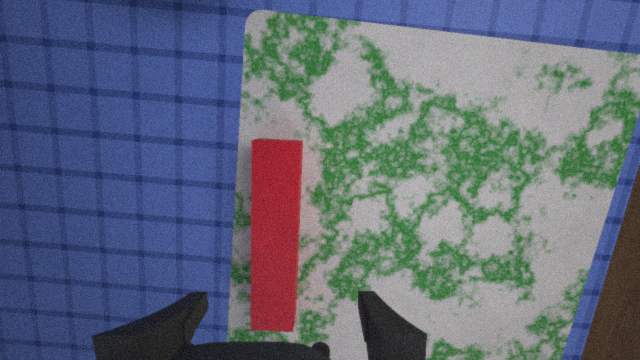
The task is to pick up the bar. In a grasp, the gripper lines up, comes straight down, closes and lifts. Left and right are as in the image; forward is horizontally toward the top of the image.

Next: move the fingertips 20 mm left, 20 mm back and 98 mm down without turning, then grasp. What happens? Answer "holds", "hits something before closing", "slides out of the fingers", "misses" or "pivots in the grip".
misses

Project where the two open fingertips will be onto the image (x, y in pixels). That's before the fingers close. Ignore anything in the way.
(233, 247) and (316, 246)

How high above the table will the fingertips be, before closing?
30 mm

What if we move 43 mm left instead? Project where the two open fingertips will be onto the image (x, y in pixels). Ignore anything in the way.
(108, 299) and (257, 298)

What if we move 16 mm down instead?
(220, 281) and (354, 279)

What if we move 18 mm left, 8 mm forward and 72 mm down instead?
(222, 225) and (318, 224)

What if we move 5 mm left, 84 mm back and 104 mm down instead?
(257, 316) and (334, 315)

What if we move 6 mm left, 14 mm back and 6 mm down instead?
(202, 320) and (342, 319)

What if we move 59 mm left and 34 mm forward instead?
(60, 224) and (217, 222)

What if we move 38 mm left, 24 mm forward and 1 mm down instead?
(115, 247) and (268, 246)

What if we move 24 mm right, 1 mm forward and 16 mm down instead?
(270, 279) and (404, 278)
